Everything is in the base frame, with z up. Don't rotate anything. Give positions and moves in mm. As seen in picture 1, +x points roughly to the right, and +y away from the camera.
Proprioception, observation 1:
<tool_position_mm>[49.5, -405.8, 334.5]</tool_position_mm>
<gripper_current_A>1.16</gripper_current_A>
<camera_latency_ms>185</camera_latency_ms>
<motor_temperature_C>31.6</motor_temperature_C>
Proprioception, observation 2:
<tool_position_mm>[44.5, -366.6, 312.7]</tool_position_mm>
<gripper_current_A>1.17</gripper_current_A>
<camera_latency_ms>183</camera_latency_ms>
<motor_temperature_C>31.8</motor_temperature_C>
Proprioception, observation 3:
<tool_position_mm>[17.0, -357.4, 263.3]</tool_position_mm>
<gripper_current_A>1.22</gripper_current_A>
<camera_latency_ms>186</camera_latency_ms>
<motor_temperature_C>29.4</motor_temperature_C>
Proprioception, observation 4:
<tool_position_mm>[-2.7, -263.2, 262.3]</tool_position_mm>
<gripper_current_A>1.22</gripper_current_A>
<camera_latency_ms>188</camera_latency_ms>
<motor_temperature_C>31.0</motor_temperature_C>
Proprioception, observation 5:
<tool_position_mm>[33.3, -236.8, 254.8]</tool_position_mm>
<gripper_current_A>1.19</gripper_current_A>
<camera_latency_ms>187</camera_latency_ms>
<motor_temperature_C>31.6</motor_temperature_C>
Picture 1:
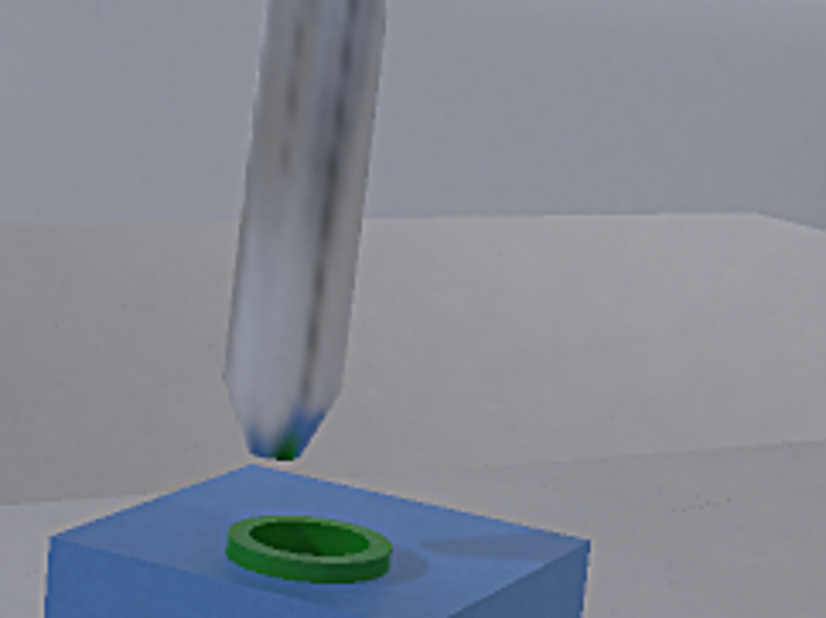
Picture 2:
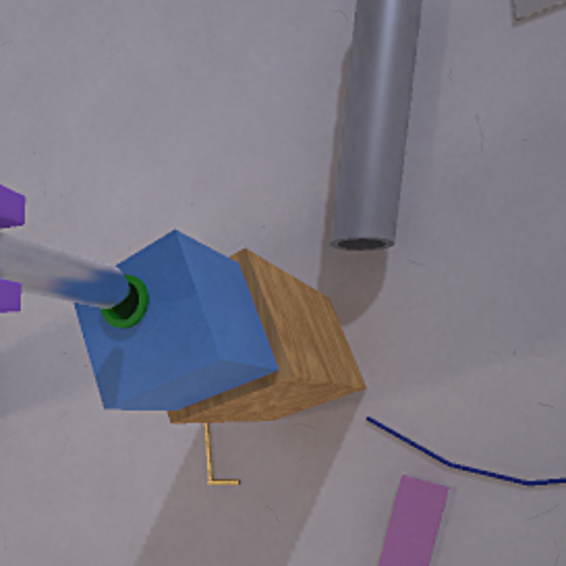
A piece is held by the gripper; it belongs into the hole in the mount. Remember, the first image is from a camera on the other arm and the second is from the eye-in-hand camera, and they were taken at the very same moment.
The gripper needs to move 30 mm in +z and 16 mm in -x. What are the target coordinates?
[17.3, -236.8, 284.8]
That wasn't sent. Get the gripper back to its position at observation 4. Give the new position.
[-2.7, -263.2, 262.3]
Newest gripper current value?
1.19 A
